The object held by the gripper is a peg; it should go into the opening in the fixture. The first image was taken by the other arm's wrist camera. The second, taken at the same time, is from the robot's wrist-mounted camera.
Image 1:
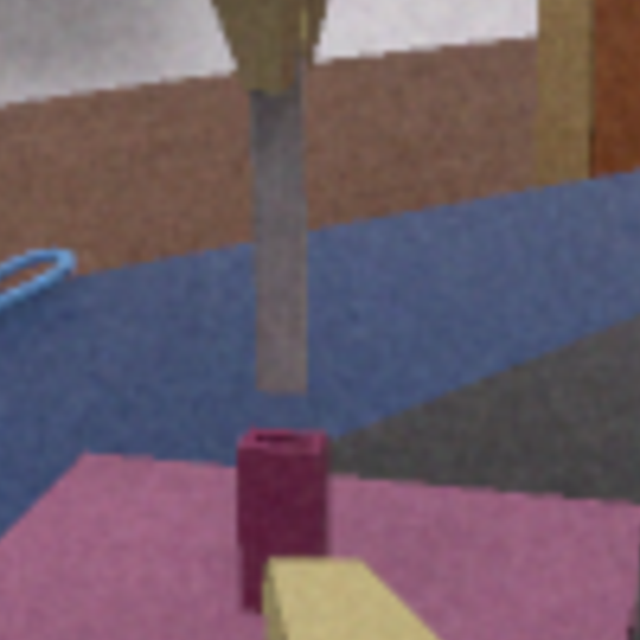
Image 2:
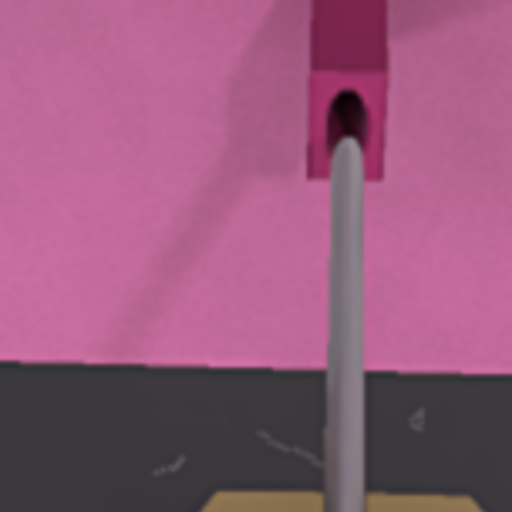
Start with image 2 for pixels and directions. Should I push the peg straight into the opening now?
Yes. It's lined up and straight, so slide it straight in.
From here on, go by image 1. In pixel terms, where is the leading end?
(282, 390)
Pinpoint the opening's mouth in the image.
(283, 438)
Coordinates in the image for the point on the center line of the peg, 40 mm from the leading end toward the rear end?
(276, 95)
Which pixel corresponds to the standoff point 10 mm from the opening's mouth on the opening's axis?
(282, 369)
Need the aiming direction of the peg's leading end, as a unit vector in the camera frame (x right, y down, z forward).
[0.06, 0.92, 0.38]
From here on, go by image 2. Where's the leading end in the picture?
(346, 172)
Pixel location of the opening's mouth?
(346, 130)
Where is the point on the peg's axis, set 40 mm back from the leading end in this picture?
(344, 491)
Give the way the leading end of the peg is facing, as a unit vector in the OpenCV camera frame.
[0.01, -0.64, 0.77]
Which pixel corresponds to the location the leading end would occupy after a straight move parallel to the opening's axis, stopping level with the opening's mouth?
(346, 129)
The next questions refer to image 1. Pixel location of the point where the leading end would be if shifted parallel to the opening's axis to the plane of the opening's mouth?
(282, 438)
